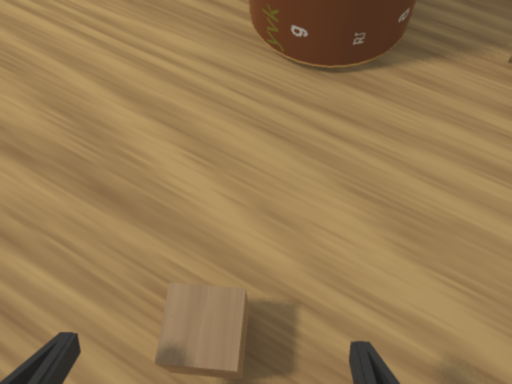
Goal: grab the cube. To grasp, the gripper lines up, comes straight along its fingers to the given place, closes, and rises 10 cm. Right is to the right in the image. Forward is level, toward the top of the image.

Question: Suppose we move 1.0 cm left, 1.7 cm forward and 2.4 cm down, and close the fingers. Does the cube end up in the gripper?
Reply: Yes.

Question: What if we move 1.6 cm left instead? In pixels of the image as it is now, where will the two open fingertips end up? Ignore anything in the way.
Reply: (10, 342) and (276, 350)

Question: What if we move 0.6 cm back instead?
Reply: (74, 368) and (351, 377)

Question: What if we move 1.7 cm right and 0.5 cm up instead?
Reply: (147, 337) and (433, 346)

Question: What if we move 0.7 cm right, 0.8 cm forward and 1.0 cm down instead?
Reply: (127, 314) and (368, 321)
